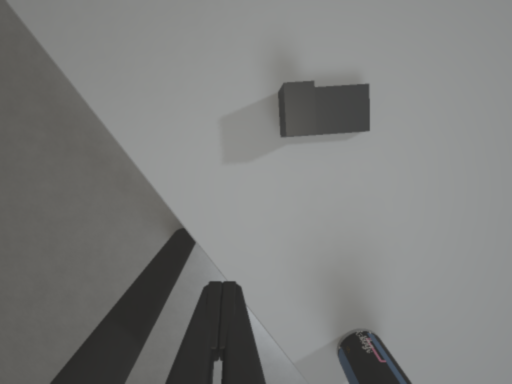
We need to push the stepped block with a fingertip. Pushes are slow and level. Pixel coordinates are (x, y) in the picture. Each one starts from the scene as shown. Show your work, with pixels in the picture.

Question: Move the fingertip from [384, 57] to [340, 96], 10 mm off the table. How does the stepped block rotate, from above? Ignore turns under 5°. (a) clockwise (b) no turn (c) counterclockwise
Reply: Center of mass: [314, 111]
Looking along the push, its line passes 7 mm left of the center of mass.
Pushing on the left turns it clockwise.
Answer: a

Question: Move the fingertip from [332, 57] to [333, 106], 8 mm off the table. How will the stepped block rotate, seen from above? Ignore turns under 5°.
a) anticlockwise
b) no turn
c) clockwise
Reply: Center of mass: [314, 111]
Looking along the push, its line passes 21 mm left of the center of mass.
Pushing on the left turns it clockwise.
Answer: c

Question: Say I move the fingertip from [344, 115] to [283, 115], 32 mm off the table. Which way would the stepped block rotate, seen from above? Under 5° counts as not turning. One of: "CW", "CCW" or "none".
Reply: Center of mass: [314, 111]
Looking along the push, its line passes 6 mm left of the center of mass.
Pushing on the left turns it clockwise.
Answer: CW
